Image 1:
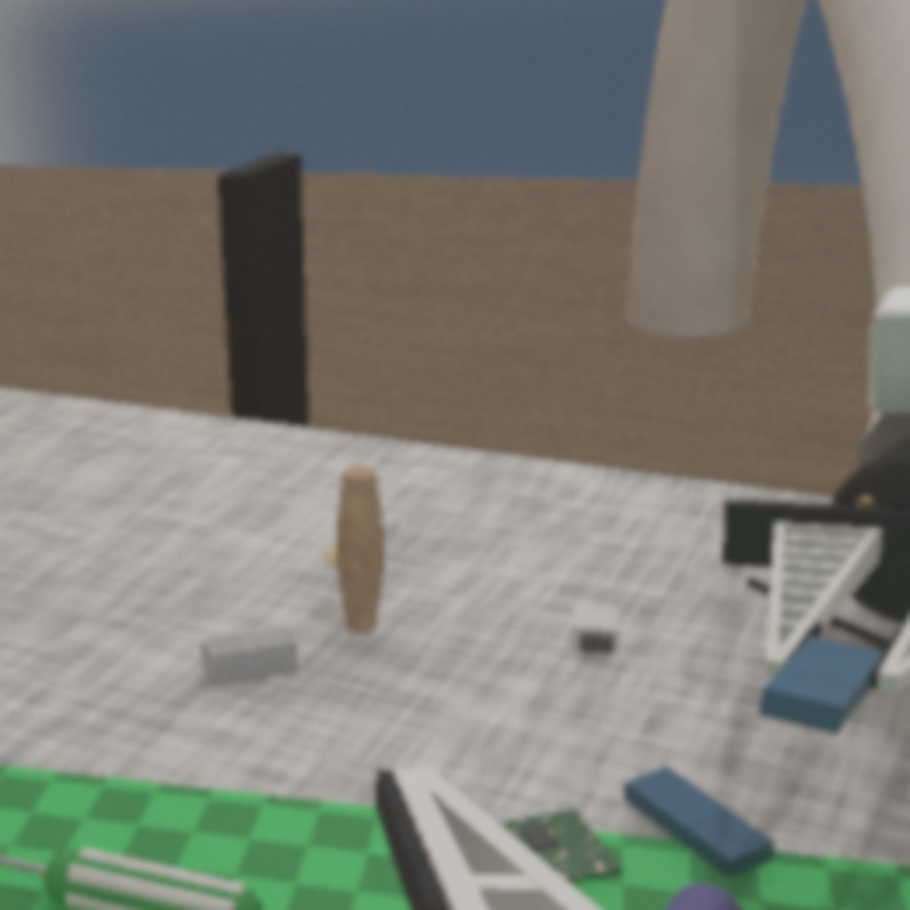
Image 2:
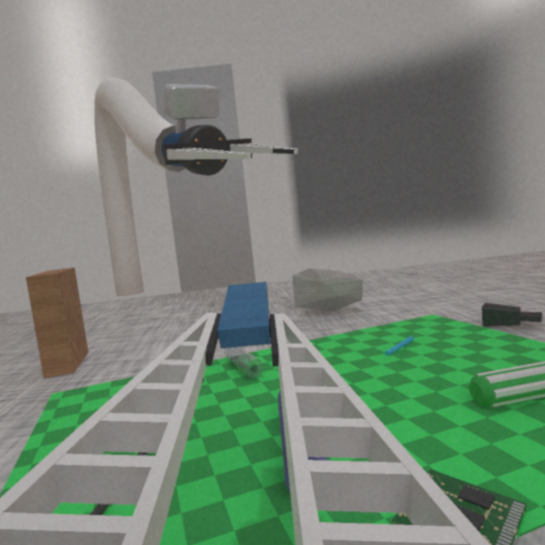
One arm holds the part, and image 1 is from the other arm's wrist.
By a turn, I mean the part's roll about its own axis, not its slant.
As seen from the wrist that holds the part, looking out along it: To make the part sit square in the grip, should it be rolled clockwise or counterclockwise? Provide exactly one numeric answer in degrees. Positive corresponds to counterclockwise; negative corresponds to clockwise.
-7.1
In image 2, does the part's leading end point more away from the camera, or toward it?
Away
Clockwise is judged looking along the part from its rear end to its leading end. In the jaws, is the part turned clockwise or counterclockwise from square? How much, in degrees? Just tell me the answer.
Counterclockwise, 7.1°
